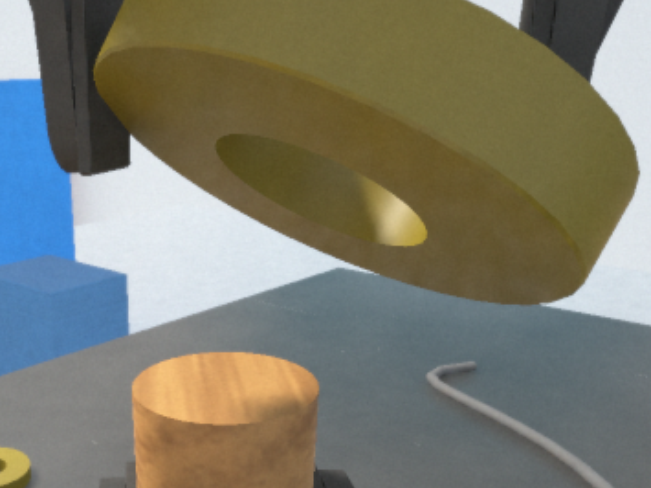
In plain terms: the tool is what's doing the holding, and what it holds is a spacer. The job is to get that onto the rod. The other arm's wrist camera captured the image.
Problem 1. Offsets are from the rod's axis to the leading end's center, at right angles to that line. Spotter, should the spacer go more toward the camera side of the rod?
No
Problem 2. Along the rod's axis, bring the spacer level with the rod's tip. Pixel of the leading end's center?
[306, 395]
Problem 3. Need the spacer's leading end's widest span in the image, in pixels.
533 px
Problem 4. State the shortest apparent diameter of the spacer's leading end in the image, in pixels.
155 px
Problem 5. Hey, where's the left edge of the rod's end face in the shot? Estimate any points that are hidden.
[133, 382]
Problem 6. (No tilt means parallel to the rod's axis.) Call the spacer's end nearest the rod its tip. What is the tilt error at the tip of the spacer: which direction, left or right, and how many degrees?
Left, 26°
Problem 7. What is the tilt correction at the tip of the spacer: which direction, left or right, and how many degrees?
Right, 26°
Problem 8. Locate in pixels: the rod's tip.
[223, 384]
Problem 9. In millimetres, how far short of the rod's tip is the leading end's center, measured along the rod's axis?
22 mm
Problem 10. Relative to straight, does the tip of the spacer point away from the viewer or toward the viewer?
toward
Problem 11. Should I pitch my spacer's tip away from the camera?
Yes.
